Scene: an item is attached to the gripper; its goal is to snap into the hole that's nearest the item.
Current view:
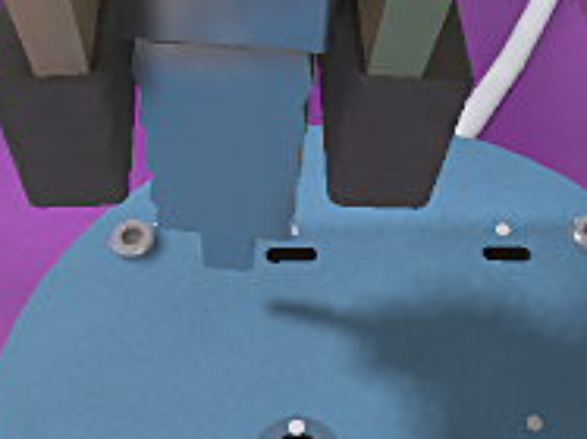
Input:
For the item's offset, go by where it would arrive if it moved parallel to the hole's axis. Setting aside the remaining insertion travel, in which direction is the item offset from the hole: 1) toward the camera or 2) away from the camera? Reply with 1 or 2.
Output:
1
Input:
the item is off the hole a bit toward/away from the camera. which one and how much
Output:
toward, 6 mm
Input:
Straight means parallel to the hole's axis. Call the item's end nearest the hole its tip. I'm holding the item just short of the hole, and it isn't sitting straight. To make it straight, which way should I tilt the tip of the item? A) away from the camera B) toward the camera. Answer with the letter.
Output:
B
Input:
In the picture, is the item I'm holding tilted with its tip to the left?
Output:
Yes
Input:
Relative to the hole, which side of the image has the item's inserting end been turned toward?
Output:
Left
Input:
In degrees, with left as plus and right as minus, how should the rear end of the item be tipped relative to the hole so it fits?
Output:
+4°
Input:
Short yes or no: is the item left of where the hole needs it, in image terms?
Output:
Yes
